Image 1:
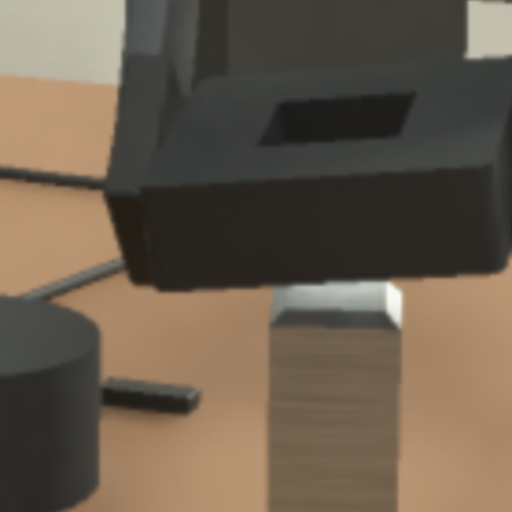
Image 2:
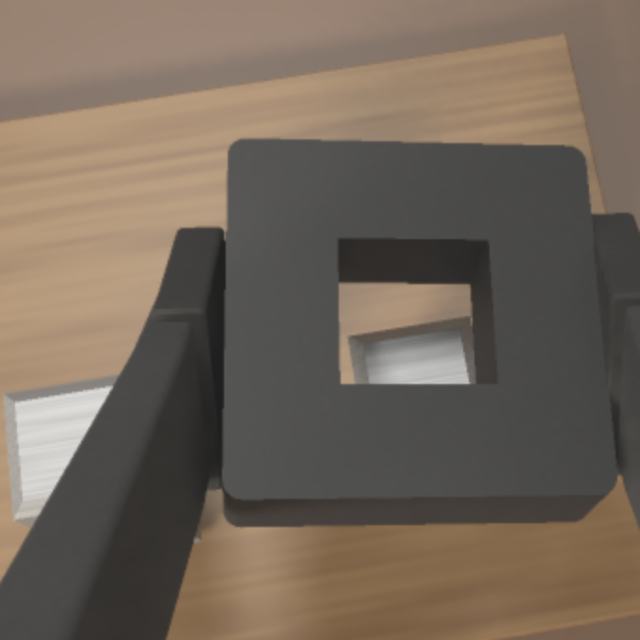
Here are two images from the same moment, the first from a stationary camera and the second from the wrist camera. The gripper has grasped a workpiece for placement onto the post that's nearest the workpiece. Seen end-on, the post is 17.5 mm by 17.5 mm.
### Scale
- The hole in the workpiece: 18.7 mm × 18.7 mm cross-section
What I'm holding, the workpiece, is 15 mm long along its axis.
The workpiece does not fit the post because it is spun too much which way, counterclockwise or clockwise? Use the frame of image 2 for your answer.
clockwise

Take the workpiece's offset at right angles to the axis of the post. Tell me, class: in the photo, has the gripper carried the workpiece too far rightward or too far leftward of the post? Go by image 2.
It has carried it too far leftward.

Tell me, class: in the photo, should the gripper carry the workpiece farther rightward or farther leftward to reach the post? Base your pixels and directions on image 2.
It should carry it farther rightward.

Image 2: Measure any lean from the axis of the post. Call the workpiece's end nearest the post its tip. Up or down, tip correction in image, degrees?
Up 5°

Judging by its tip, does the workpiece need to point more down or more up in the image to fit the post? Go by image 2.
up

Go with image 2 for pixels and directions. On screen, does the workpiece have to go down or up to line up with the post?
Down

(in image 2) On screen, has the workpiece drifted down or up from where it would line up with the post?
Up

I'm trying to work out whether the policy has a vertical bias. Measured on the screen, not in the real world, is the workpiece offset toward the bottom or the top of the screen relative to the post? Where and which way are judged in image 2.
Top

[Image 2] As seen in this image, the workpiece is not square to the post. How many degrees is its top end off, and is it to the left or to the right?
7 degrees, to the right

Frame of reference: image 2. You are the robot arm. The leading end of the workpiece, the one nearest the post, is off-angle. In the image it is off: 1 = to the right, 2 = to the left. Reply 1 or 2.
2

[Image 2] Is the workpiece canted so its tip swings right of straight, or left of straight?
Left
